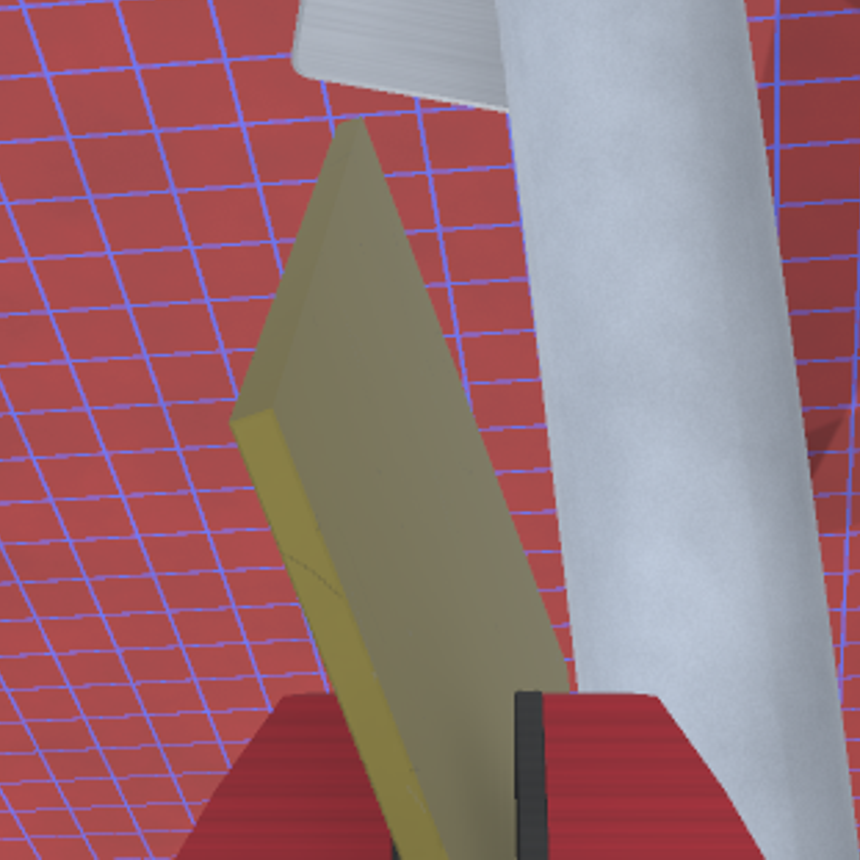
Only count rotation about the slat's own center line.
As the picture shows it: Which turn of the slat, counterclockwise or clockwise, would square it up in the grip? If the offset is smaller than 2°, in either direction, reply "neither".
Clockwise
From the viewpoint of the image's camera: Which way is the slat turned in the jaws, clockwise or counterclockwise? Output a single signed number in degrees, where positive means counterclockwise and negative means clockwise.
20
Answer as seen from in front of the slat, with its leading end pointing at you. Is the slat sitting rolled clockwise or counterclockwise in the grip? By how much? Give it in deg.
20° clockwise
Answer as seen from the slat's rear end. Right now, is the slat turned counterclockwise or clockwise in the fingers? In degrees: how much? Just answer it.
20° counterclockwise
